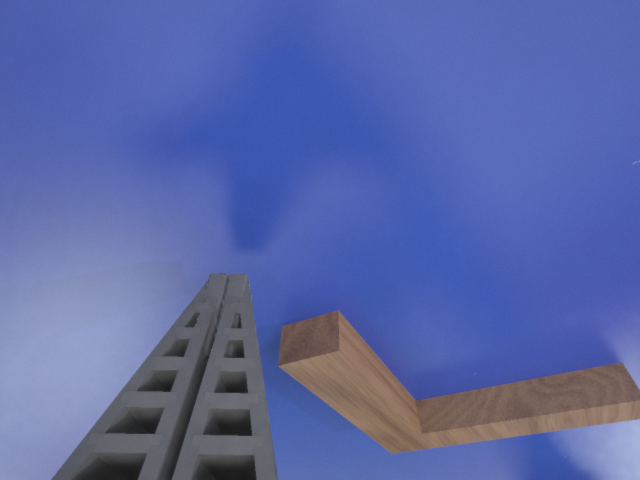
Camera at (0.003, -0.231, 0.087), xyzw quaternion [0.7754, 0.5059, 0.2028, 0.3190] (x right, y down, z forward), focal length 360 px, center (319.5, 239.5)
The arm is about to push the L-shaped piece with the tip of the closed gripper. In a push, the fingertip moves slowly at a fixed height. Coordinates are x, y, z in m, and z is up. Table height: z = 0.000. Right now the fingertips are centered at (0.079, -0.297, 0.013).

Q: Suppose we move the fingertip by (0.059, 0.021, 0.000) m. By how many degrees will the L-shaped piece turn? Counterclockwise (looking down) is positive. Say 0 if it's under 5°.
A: 0

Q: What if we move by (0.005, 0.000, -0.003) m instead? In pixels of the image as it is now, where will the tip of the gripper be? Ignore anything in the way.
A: (241, 290)
